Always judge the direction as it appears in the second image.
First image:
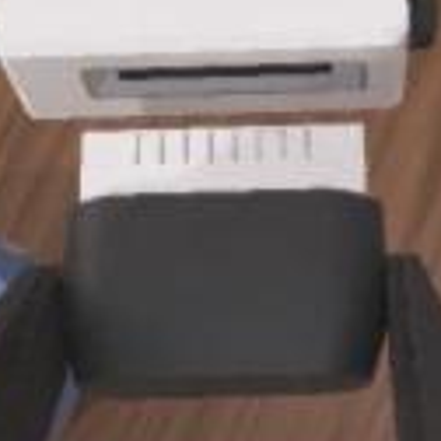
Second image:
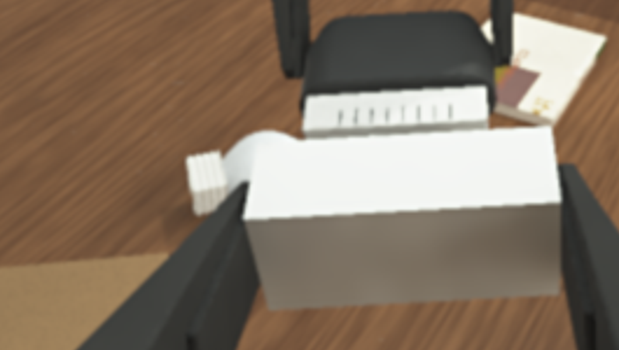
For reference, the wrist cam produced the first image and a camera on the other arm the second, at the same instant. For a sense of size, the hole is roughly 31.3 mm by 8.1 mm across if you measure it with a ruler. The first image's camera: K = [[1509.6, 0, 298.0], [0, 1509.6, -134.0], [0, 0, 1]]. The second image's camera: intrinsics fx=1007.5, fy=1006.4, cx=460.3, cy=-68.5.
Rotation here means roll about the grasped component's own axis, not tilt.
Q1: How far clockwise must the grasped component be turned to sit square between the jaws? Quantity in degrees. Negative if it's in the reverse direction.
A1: 0.0
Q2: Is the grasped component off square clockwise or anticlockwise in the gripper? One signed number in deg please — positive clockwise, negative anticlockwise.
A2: 0.0
